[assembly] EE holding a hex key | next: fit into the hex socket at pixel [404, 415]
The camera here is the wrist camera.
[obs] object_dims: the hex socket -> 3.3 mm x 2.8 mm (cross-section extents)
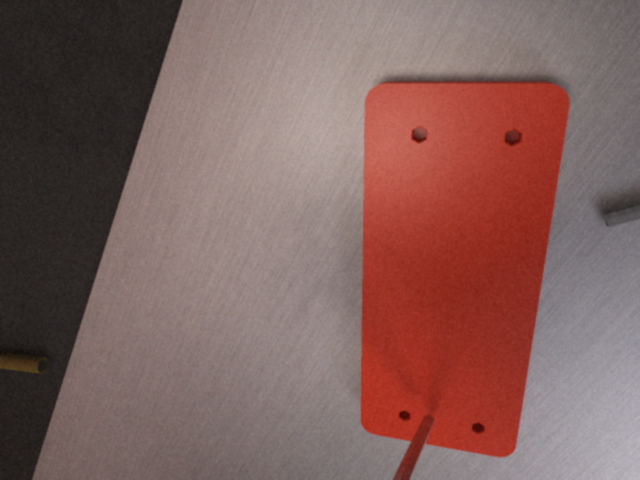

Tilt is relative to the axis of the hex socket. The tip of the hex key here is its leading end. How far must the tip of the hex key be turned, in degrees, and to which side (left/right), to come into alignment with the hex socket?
7 degrees, left
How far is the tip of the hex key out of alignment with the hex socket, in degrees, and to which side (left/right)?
7 degrees, right
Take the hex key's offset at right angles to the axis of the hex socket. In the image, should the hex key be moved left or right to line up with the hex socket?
Left
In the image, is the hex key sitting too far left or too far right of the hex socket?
Right
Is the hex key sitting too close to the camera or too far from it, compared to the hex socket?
Too close
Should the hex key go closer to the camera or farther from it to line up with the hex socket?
Farther
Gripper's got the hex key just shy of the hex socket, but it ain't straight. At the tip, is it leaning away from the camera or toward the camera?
Away
